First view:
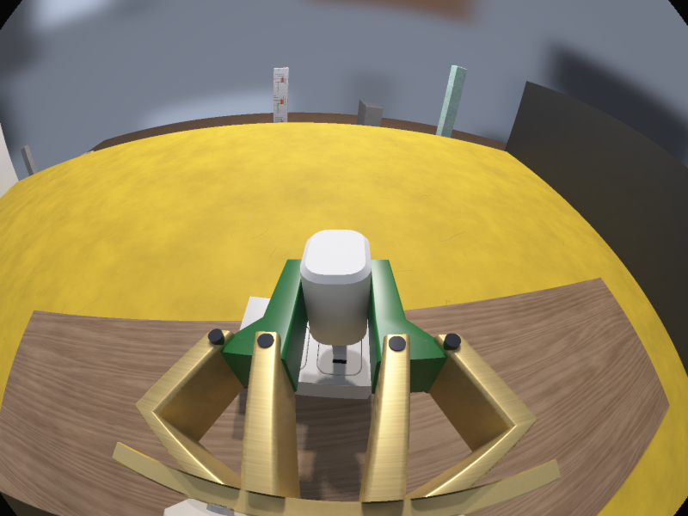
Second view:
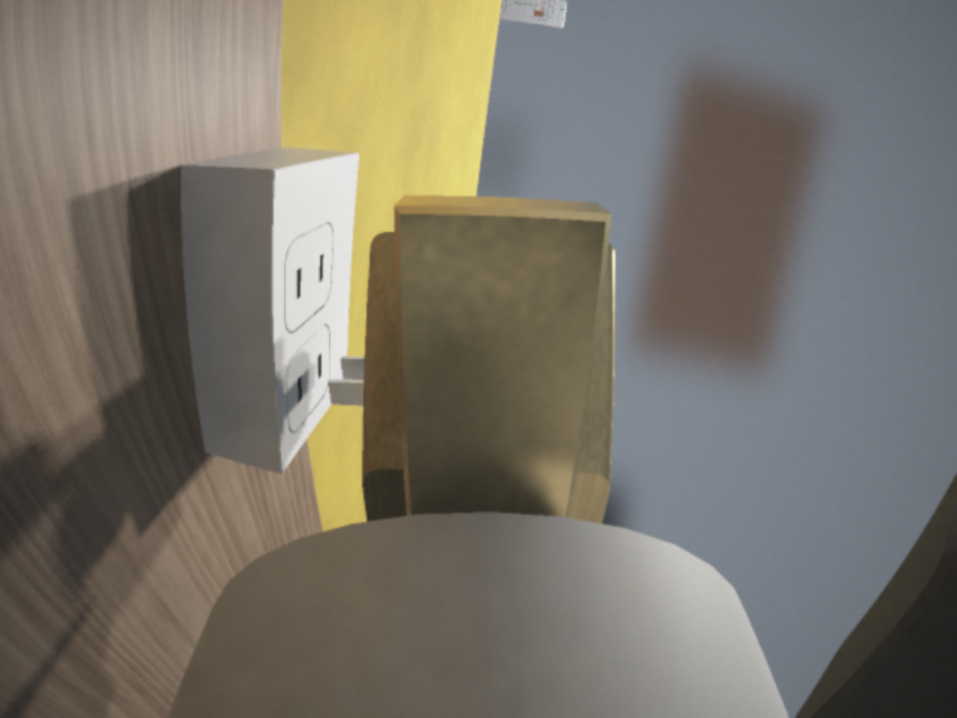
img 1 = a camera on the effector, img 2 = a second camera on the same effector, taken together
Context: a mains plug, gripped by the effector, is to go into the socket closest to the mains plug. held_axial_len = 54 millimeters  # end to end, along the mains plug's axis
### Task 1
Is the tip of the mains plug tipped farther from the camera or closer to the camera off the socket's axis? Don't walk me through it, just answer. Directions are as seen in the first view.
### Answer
closer
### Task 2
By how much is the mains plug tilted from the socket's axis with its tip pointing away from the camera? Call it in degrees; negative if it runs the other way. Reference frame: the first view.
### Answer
-7
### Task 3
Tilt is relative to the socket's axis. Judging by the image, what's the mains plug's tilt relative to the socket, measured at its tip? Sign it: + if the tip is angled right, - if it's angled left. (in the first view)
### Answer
7°
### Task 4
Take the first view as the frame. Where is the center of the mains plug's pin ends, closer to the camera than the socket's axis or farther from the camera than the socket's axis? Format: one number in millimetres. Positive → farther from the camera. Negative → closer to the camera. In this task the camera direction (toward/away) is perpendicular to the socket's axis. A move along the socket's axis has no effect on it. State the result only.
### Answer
+0.6
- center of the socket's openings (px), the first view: [340, 350]
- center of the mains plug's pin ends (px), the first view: [340, 342]
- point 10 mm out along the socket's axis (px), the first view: [341, 340]
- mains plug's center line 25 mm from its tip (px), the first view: [338, 307]
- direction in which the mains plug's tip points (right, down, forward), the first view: [0.01, 0.80, 0.60]
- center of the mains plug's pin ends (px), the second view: [335, 379]
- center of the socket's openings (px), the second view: [310, 377]
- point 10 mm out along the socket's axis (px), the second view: [346, 384]
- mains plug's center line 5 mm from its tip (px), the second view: [354, 380]
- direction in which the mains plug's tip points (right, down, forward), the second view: [-1.00, -0.03, -0.01]
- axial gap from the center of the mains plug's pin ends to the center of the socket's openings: 6.8 mm
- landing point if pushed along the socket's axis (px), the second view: [311, 374]
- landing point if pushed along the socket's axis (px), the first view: [339, 348]
